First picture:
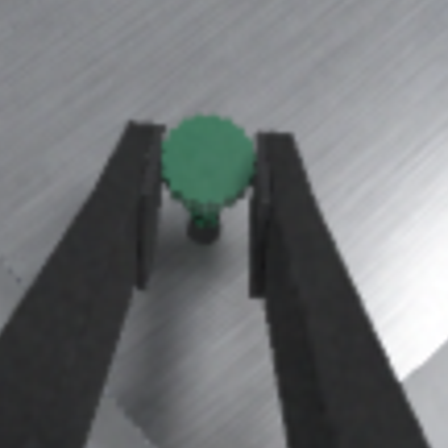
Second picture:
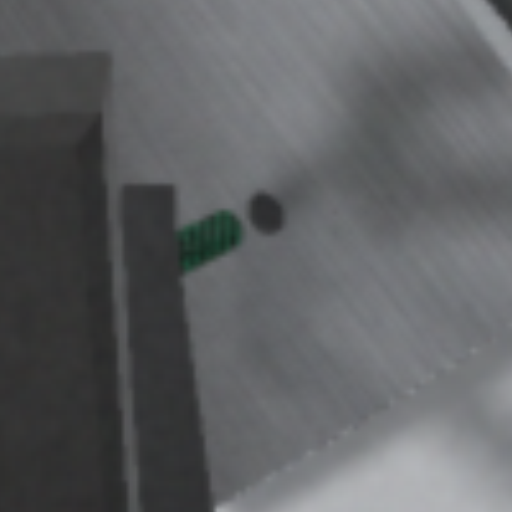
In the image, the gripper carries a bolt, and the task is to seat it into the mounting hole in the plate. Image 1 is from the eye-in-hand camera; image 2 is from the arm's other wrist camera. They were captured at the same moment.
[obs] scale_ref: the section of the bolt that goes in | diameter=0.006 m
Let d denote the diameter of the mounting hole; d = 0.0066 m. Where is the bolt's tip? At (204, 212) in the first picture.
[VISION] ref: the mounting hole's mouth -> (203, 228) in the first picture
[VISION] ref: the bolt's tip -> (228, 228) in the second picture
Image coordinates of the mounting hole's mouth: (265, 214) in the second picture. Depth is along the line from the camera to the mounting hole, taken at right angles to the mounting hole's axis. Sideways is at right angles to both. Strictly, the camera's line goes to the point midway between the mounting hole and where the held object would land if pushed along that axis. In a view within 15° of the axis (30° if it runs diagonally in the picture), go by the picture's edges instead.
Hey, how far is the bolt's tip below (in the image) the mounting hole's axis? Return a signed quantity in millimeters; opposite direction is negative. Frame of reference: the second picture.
-1
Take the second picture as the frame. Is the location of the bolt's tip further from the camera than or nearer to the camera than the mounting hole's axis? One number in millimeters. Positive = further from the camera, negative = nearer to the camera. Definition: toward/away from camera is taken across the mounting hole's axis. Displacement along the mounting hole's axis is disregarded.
1
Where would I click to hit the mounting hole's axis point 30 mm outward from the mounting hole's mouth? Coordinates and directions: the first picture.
(202, 186)
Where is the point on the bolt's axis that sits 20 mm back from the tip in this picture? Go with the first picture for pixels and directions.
(206, 179)
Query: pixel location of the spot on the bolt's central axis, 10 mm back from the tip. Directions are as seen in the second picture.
(181, 252)
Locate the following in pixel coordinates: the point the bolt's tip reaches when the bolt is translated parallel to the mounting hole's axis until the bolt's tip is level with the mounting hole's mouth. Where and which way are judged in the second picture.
(258, 212)
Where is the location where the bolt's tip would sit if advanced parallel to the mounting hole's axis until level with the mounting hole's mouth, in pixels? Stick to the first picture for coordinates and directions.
(204, 221)
